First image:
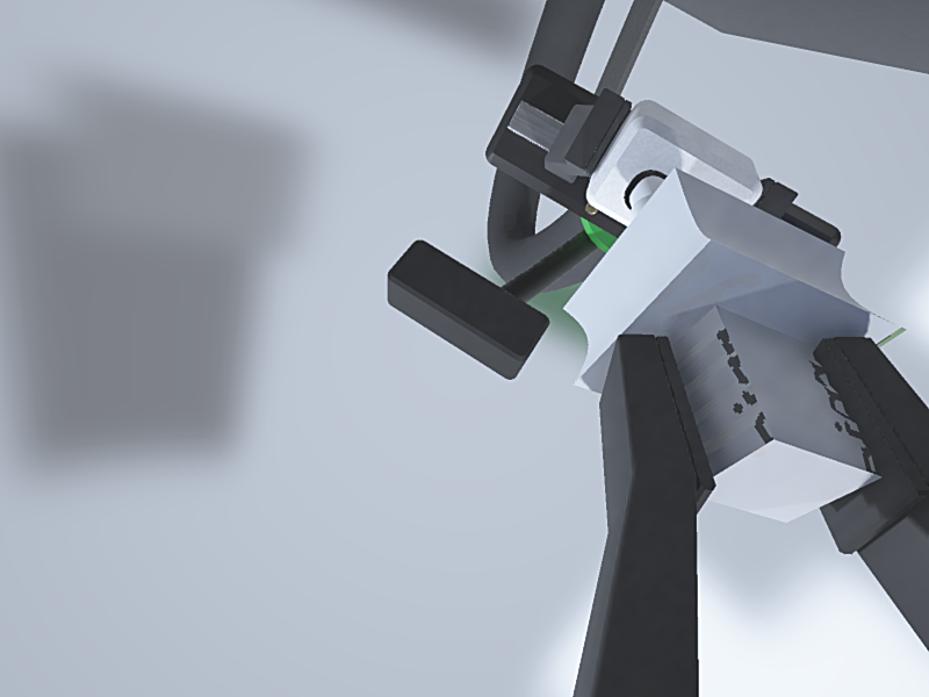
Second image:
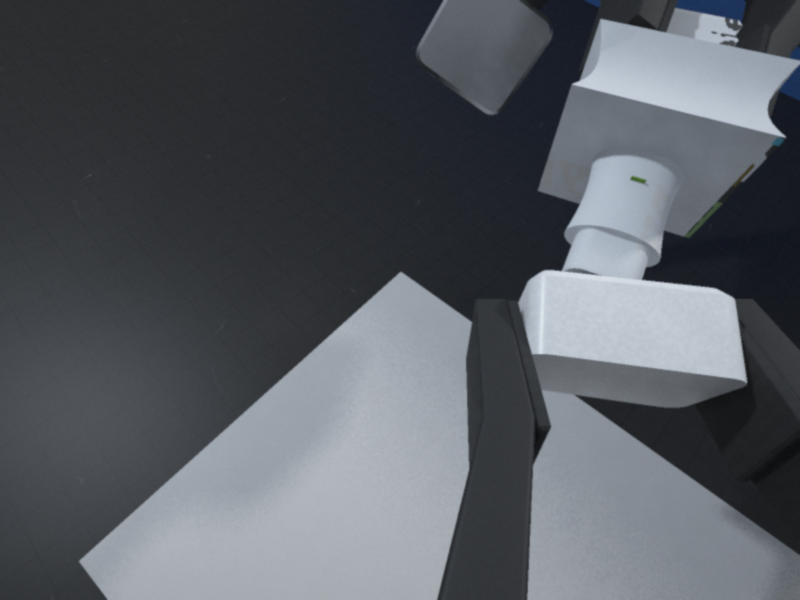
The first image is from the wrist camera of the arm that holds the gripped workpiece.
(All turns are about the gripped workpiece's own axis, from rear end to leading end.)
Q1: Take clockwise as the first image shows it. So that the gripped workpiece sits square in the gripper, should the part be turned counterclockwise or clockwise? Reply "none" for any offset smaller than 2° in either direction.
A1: counterclockwise
